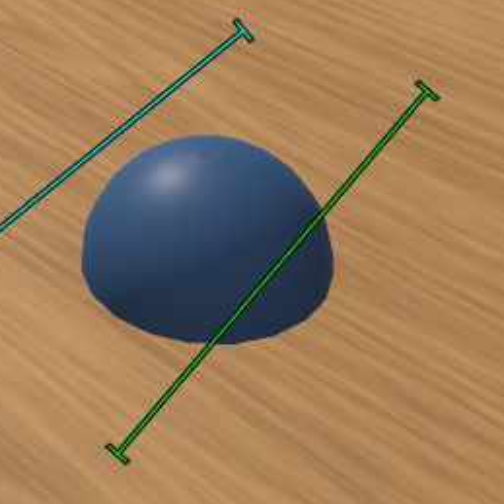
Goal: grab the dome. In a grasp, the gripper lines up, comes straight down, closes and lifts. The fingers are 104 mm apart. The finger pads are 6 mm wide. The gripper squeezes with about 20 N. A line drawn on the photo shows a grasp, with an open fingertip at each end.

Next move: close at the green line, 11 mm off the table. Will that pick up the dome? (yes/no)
no
